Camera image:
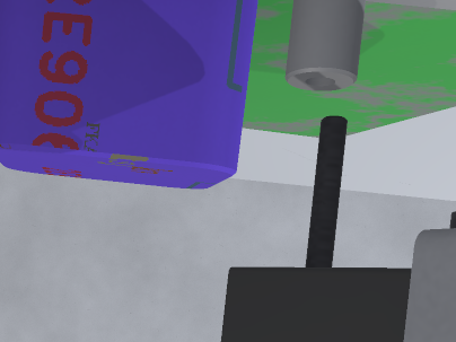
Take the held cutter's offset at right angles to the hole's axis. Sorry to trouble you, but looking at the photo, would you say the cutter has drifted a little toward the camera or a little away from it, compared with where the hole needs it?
away
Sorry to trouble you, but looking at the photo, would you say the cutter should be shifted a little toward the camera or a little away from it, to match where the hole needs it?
toward
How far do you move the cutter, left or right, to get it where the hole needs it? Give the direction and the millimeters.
2.3 mm left
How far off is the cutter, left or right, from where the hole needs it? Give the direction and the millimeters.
2.3 mm right
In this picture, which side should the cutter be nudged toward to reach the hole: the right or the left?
It should be nudged toward the left.
